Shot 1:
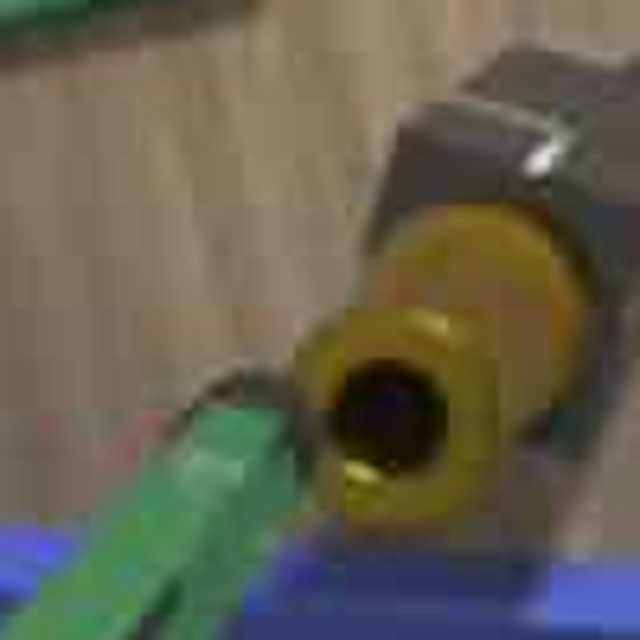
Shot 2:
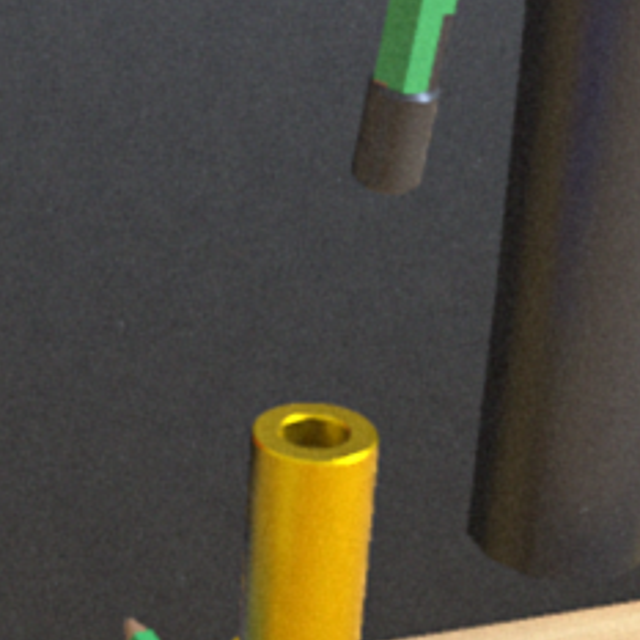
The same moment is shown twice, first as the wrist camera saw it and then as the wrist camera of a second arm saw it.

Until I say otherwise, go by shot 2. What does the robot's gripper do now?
Swing the held pencil's back end 6° left and 5° to the far side, pivoting on its leading end. Move the held pencil 6.6 mm left and 3.7 mm to the near side. Then slide it straight in.
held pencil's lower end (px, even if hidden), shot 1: [257, 435]
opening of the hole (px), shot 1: [388, 419]
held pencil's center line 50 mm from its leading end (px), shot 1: [149, 578]
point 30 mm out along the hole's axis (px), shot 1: [311, 512]
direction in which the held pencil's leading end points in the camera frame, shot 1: [-0.02, -0.11, 0.99]
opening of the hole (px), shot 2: [314, 431]
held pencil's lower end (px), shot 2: [384, 180]
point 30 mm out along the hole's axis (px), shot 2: [330, 237]
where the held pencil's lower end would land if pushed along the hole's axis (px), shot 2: [361, 423]
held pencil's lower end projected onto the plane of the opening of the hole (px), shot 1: [361, 331]
